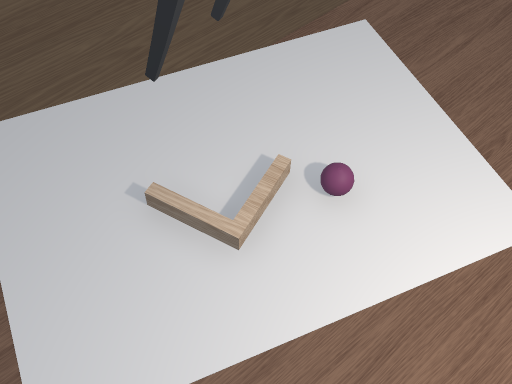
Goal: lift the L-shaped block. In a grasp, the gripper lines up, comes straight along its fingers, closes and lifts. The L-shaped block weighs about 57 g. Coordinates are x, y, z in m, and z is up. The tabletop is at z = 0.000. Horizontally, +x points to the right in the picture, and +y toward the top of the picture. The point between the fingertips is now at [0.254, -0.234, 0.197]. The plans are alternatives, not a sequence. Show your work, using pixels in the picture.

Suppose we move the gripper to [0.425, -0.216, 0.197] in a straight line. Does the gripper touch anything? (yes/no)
Path of the gripper's tip: [185, 45] to [369, 36]
Height above the table: 0.197 m to 0.197 m
Nothing is in the way.
Answer: no

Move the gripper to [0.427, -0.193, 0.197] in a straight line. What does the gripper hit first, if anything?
Path of the gripper's tip: [185, 45] to [369, 21]
Height above the table: 0.197 m to 0.197 m
Nothing is in the way.
Answer: Nothing

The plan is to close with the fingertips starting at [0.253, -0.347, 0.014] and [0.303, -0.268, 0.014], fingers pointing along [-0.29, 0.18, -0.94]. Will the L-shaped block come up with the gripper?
Open fingertips: [189, 254] and [238, 193]
Their height above the table: 0.014 m
Way in: clear.
The fingers overlap it by 0.013 m from their tips.
Width at the pads: 0.017 m
Once gripped, the pads press on it head-on.
Weight: about 57 g
Center of mass: [227, 205]
The pads can hold that.
Answer: Yes.

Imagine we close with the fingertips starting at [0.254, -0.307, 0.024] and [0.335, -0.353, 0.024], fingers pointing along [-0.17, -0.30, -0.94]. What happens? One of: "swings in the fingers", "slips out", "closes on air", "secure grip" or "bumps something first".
Open fingertips: [192, 217] and [267, 256]
Their height above the table: 0.024 m
Way in: a finger hits the L-shaped block at [194, 214].
Answer: bumps something first
